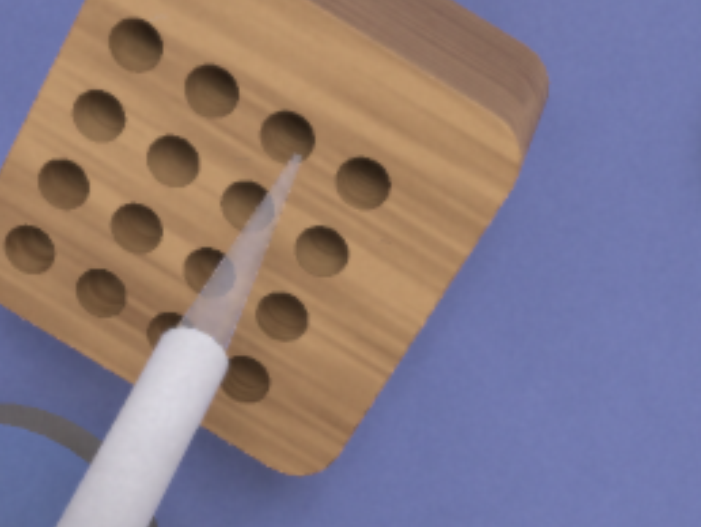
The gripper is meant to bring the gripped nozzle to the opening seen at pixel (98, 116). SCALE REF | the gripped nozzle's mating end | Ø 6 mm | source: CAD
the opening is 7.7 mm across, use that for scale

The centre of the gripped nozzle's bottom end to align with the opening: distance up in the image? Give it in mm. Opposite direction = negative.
-3.2

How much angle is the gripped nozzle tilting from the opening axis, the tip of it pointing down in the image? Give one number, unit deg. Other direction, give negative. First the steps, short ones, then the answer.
Tip at (297, 157)
50 mm back along its center line: (136, 463)
If it were straight, that would be at (162, 330)
The difference has a component of 151.1 px down in the image
At about 9.34 px/mm, that's 151.1 / 9.34 = 16.2 mm
Its tail end leans asin(16.2 / 50) = 19° that way, so its tip points up in the image
=> -19

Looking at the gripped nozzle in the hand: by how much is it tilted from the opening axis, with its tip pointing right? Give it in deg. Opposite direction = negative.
5
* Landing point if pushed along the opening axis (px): (336, 107)
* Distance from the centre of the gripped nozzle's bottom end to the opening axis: 33.7 mm
